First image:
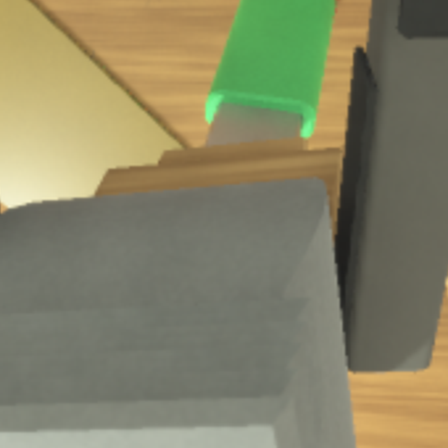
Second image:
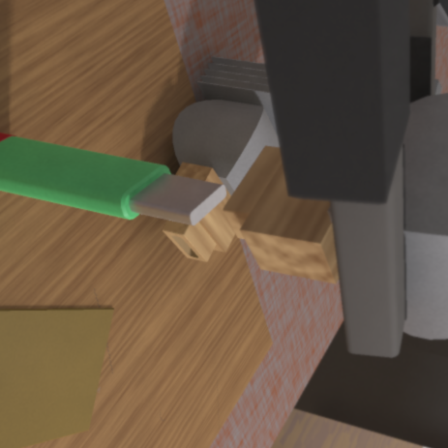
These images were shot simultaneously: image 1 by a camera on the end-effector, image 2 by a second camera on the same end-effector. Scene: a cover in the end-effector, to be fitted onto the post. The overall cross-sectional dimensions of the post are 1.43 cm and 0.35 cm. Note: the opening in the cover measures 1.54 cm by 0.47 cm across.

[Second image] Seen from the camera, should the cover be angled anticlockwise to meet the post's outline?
No
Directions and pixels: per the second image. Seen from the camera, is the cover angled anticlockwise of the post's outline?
Yes
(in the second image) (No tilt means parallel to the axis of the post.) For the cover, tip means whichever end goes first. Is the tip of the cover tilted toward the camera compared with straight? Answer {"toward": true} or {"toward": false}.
{"toward": false}
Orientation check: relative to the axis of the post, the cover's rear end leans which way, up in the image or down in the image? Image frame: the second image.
Up
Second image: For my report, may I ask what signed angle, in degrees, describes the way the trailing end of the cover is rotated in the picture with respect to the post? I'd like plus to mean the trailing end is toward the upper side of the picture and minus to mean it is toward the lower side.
+2°
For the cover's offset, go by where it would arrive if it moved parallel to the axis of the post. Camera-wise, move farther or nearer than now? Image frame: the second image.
Farther
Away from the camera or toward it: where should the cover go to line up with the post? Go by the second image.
Away from it
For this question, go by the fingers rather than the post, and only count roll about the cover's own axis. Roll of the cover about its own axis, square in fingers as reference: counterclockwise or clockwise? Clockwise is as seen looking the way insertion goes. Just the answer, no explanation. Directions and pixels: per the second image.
Counterclockwise
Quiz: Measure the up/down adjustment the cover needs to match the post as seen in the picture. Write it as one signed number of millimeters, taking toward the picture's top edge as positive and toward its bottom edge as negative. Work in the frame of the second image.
-4.8 mm
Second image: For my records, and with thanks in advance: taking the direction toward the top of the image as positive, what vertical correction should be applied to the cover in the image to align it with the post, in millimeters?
-4.8 mm
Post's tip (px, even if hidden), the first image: (246, 168)
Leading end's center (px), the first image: (238, 174)
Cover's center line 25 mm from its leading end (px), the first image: (206, 267)
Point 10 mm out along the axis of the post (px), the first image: (237, 203)
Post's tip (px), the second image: (208, 204)
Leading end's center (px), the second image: (251, 191)
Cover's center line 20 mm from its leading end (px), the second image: (334, 203)
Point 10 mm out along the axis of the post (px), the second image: (247, 212)
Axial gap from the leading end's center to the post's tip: 12.2 mm
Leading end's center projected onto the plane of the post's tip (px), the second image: (203, 181)
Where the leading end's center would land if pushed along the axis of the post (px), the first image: (249, 131)
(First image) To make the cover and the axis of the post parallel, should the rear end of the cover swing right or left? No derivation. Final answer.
Right
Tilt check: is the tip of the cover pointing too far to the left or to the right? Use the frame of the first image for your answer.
right
